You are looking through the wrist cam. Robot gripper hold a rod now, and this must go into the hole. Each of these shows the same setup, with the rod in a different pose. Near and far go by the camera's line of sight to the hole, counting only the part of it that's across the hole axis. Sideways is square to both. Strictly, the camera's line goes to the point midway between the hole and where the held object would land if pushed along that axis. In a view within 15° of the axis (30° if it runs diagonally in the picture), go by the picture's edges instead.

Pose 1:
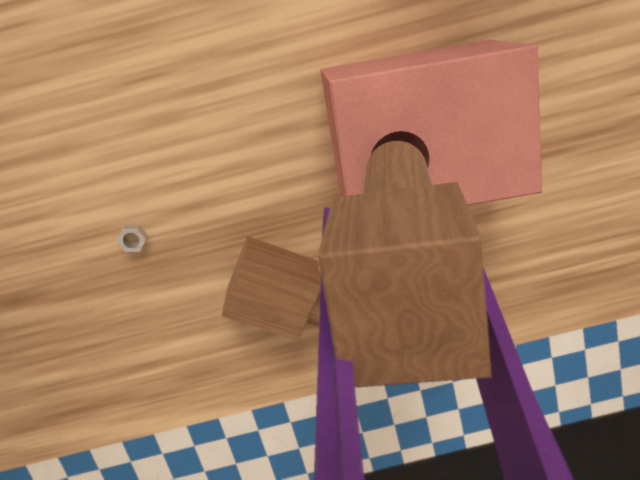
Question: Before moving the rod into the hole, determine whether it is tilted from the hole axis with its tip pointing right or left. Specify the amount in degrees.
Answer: 9.2 deg right
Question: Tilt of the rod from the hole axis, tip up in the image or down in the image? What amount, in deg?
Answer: 0.4 deg up
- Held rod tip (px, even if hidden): (396, 169)
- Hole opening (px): (399, 161)
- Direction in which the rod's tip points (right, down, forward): [0.10, -0.35, 0.93]

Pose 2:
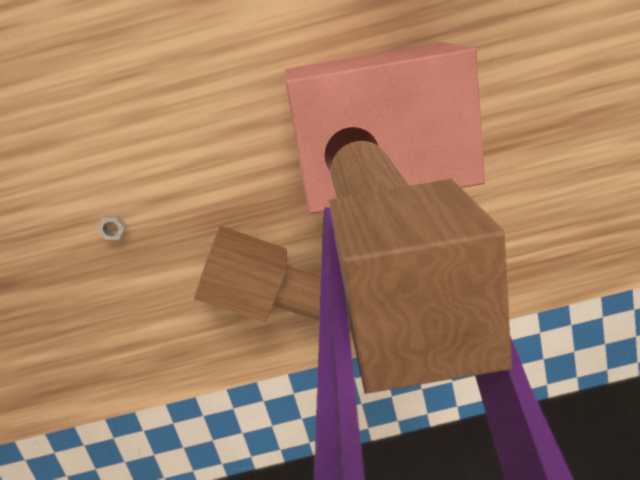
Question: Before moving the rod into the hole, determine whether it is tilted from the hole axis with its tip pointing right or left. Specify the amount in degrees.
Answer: 0.1 deg right
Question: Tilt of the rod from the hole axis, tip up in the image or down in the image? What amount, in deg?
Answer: 0.2 deg down
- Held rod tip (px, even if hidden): (359, 169)
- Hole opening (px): (352, 154)
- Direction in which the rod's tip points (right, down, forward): [-0.06, -0.34, 0.94]

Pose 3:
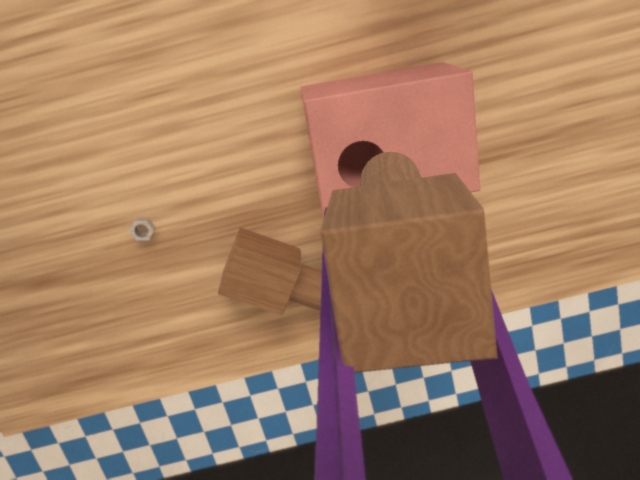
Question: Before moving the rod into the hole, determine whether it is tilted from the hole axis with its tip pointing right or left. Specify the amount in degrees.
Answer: 4.5 deg right
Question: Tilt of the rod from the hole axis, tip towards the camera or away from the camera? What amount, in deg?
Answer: 7.8 deg away
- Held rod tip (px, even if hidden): (390, 180)
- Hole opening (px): (362, 165)
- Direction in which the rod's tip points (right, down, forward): [0.08, -0.27, 0.96]

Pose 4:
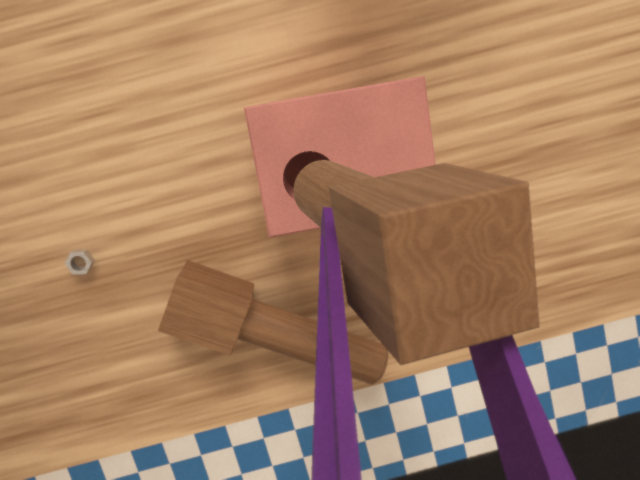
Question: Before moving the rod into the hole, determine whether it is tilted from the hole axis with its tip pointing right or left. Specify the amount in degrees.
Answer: 9.8 deg left
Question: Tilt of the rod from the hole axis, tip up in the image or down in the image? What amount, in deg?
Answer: 0.1 deg up
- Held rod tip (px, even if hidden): (321, 189)
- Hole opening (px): (309, 178)
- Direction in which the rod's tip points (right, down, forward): [-0.23, -0.21, 0.95]

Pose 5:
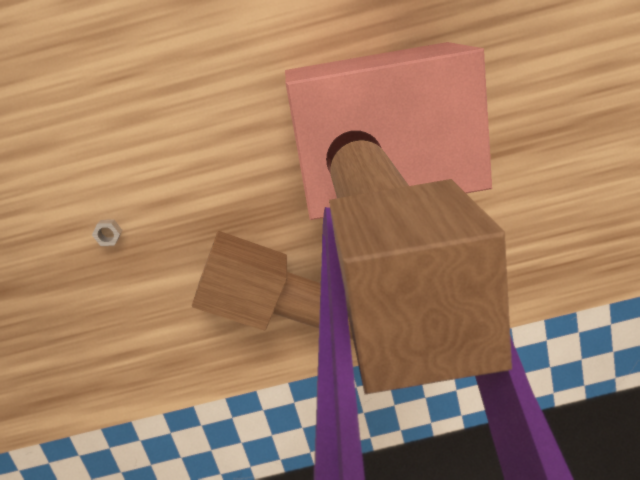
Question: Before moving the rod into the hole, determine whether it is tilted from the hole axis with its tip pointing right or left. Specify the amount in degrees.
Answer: 0.0 deg
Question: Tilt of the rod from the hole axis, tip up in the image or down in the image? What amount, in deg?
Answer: 0.0 deg
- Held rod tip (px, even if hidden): (359, 168)
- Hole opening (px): (354, 158)
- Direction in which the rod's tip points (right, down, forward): [-0.06, -0.35, 0.94]
